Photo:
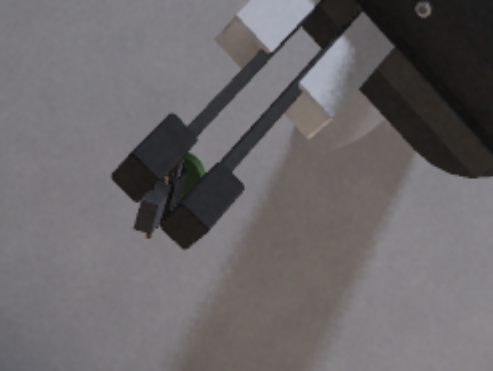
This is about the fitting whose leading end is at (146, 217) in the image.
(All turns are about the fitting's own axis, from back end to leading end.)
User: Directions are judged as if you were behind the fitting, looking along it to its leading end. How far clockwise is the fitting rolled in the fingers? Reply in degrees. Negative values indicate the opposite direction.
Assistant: 28
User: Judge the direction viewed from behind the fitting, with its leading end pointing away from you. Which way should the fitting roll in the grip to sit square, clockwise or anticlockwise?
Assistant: anticlockwise
